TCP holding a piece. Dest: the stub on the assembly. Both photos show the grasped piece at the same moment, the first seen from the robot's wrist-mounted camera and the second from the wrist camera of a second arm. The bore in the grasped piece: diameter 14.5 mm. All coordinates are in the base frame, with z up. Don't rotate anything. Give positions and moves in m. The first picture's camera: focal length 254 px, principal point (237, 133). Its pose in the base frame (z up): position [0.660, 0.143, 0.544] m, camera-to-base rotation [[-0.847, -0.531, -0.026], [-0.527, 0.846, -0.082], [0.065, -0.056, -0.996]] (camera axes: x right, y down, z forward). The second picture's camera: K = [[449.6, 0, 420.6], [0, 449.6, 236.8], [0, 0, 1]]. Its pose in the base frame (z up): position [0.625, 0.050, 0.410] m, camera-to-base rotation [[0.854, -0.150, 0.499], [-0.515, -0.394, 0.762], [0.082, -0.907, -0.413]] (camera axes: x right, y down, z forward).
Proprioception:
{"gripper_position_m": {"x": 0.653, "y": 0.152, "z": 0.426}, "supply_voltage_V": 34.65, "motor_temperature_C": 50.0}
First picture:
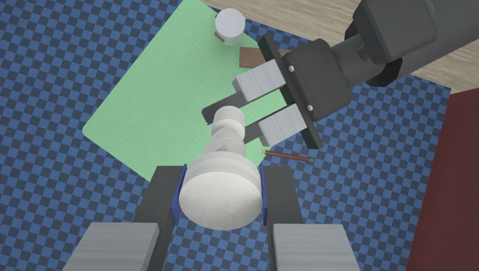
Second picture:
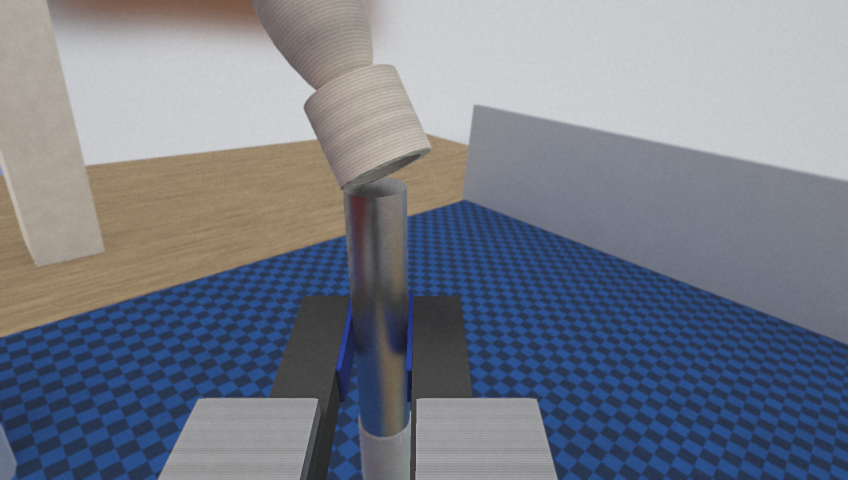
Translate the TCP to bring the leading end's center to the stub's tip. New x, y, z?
{"x": 0.654, "y": 0.158, "z": 0.421}

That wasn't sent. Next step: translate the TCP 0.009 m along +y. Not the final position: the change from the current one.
{"x": 0.000, "y": 0.009, "z": 0.000}
